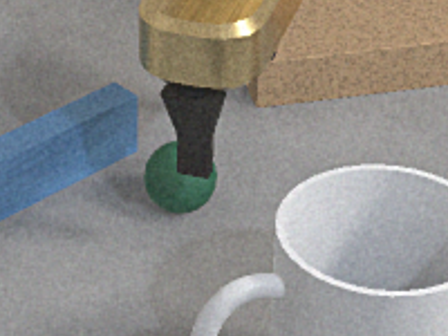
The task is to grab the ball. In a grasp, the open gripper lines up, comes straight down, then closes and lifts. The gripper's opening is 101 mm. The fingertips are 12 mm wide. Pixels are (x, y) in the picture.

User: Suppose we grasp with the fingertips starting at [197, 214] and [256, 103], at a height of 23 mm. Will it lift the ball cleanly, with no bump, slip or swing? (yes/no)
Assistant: no
